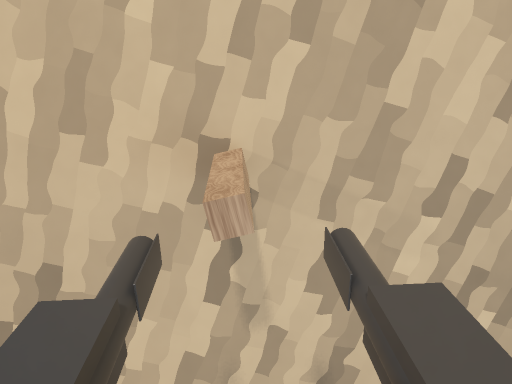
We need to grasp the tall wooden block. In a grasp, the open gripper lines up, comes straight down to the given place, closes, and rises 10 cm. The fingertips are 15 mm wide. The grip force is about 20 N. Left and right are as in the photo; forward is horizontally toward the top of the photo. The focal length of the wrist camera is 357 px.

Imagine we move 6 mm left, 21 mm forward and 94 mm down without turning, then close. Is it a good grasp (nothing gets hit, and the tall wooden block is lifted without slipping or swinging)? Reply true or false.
false

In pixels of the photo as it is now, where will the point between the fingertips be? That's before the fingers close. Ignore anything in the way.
(231, 149)
